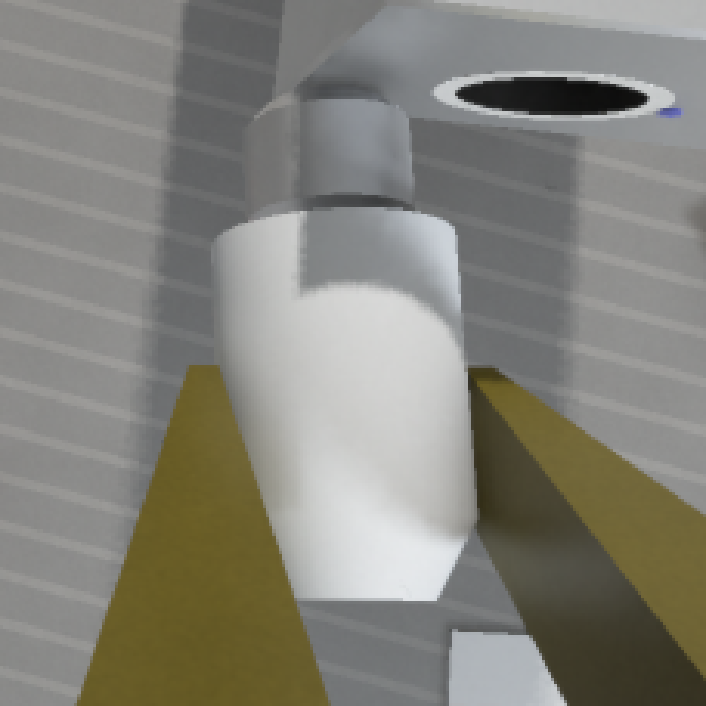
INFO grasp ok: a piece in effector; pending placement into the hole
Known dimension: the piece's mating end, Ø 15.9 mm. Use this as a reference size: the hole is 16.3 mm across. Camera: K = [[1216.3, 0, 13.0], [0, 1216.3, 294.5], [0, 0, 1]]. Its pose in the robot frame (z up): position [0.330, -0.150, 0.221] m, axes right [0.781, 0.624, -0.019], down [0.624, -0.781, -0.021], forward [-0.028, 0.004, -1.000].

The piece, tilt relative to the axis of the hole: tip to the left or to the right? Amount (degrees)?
left, 9.4°

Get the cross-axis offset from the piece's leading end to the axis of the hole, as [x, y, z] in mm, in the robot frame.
[15.7, 9.8, 8.7]

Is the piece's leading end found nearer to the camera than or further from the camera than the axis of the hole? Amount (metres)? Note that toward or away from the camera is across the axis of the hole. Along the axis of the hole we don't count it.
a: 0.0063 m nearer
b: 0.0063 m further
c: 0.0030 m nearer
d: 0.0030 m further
d

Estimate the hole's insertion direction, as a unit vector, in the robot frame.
[-0.53, 0.85, 0.00]

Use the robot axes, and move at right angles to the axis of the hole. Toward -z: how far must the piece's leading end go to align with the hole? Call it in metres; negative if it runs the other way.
-0.0087

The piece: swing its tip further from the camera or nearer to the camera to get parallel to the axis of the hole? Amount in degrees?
nearer, 10.3°

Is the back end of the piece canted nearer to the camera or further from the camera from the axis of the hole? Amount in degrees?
nearer, 10.3°

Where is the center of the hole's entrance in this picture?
[549, 97]

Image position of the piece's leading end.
[323, 107]

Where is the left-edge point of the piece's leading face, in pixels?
[266, 112]

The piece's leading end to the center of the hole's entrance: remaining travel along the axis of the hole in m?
0.0015 m

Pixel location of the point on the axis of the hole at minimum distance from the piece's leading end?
[547, 113]

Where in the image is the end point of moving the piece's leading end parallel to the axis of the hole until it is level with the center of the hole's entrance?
[324, 92]
